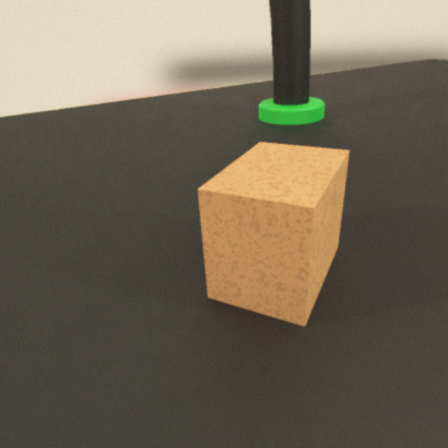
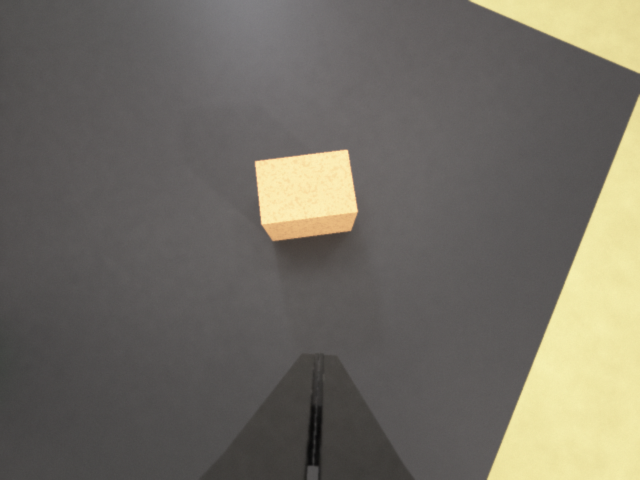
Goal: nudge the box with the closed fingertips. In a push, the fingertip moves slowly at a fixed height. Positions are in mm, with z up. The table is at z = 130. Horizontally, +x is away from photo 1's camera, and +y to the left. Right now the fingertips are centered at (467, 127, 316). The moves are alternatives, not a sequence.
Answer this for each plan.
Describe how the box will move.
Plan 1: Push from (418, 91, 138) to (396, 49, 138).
It slides, and turns counterclockwise by about 20° (seen from above).
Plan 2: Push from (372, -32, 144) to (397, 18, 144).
It slides, and turns clockwise by about 10° (seen from above).
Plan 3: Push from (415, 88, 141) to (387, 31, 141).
It slides, and turns counterclockwise by about 45° (seen from above).
